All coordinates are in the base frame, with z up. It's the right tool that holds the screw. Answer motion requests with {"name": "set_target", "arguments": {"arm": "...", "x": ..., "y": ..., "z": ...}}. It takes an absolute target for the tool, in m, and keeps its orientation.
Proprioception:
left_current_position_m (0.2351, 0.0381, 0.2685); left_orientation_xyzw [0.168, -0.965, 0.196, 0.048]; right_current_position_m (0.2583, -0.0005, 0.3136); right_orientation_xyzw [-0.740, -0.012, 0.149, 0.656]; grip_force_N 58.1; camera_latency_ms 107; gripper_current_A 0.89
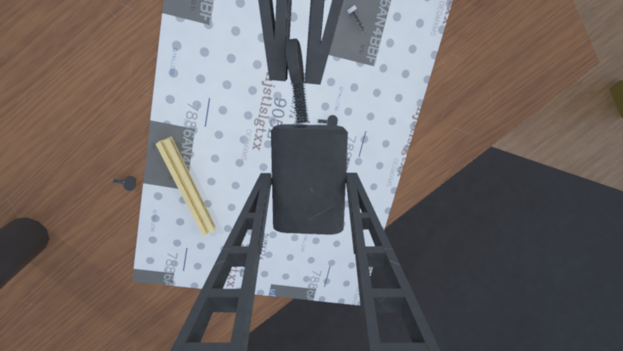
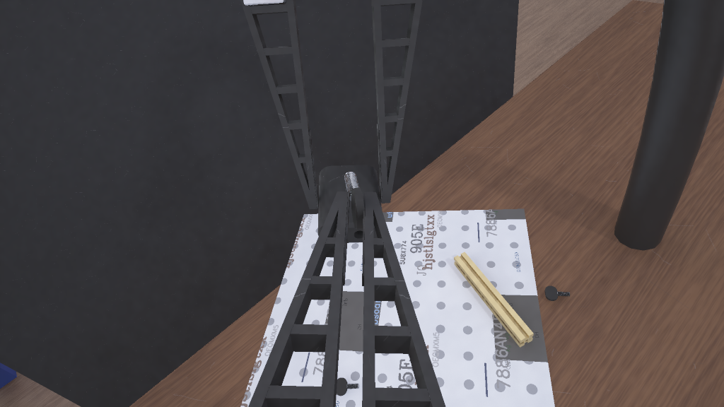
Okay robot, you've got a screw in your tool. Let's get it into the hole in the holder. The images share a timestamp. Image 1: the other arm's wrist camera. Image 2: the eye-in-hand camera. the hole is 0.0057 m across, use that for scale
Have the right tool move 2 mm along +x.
{"name": "set_target", "arguments": {"arm": "right", "x": 0.2603, "y": -0.0005, "z": 0.3136}}
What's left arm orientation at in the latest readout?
[0.168, -0.965, 0.196, 0.048]
